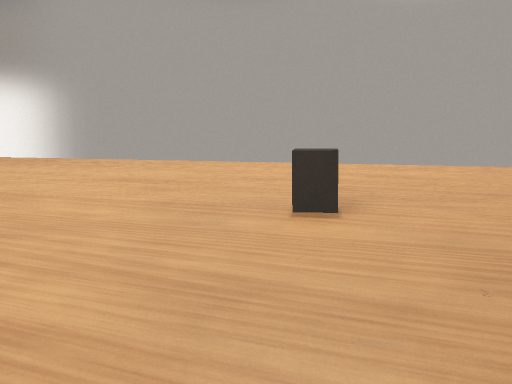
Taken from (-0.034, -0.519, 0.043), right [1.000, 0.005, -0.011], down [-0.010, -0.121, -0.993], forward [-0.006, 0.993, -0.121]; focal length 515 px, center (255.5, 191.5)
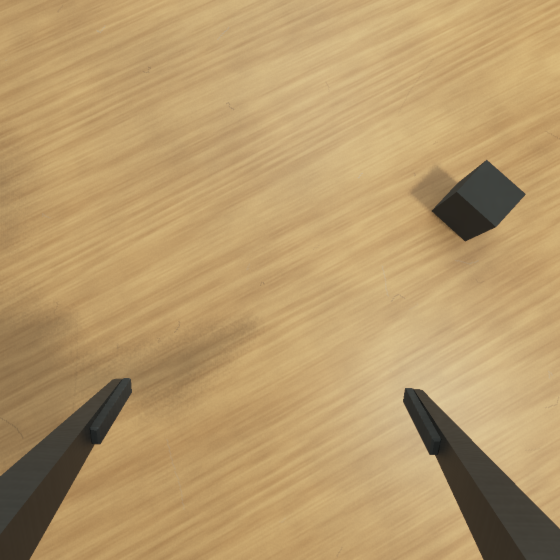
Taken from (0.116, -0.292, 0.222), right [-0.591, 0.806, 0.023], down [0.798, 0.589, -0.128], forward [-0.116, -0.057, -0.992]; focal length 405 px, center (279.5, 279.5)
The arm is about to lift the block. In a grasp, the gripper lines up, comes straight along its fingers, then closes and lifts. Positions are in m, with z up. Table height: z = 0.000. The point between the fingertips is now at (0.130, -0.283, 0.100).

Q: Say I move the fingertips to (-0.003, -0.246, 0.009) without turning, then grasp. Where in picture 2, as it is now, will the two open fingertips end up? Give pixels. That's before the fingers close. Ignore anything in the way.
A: (395, 203) and (539, 209)

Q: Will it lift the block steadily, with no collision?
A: Yes.

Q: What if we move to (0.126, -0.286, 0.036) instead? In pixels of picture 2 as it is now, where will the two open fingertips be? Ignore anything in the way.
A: (181, 355) and (357, 361)

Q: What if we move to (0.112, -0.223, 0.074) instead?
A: (322, 435) and (546, 442)
